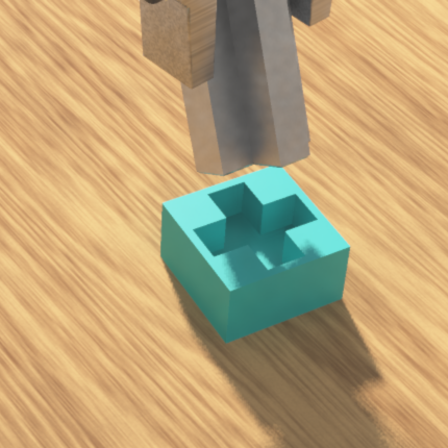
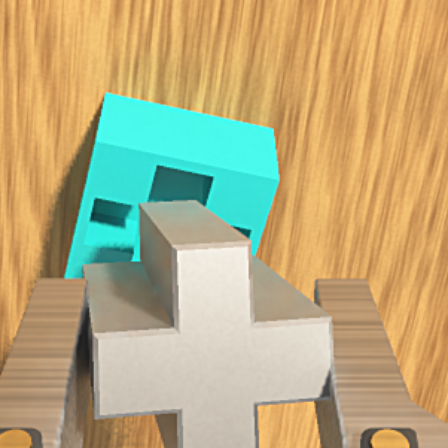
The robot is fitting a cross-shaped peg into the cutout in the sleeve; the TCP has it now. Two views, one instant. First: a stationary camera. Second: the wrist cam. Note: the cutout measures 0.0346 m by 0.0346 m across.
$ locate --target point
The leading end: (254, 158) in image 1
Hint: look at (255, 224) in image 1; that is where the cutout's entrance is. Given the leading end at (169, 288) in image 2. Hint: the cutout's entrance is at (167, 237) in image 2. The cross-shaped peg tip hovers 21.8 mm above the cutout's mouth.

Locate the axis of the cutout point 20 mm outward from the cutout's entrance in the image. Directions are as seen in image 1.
(260, 172)

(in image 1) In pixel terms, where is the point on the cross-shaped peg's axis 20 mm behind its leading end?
(243, 87)

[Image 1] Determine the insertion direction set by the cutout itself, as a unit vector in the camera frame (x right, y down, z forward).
[-0.08, 0.68, 0.73]

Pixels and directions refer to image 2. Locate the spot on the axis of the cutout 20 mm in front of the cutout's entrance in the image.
(163, 298)

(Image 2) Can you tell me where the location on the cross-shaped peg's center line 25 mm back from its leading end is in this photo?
(185, 315)

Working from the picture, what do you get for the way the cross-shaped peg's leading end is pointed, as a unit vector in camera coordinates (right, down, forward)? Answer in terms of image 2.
[-0.14, 0.09, 0.99]

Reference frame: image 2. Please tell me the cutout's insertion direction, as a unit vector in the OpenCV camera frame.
[0.01, -0.39, 0.92]

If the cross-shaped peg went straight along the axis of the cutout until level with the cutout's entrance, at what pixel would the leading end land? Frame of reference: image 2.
(173, 221)

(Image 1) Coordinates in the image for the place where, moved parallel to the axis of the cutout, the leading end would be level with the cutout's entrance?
(249, 215)

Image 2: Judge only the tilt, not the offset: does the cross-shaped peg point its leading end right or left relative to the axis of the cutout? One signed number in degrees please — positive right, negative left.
-7

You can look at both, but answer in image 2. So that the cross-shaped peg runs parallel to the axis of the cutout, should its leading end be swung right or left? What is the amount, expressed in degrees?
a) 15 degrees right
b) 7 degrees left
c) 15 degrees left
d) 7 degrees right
d

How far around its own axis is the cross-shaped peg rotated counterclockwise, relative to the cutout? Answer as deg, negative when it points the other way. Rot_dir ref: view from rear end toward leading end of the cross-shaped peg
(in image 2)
14

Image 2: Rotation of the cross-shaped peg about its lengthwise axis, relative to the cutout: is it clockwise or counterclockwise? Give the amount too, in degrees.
14 degrees counterclockwise

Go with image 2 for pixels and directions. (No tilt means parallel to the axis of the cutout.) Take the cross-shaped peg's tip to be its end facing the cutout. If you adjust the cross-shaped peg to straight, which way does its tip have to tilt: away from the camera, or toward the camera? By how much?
Toward the camera, 29 degrees

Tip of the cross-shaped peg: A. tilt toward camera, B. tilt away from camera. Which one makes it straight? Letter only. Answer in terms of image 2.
A

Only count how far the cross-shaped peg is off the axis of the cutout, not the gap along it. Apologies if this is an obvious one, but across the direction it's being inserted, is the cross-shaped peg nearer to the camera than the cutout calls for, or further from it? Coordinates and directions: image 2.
nearer

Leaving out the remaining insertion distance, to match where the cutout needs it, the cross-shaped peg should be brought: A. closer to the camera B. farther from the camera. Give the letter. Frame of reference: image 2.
B

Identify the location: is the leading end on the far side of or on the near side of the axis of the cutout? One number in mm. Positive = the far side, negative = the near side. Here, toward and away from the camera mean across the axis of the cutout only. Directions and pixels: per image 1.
3.6

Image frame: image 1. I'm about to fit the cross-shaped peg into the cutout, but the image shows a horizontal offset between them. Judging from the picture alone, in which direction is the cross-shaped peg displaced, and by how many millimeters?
Left, 2.0 mm.

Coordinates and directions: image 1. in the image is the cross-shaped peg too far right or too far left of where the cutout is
too far left
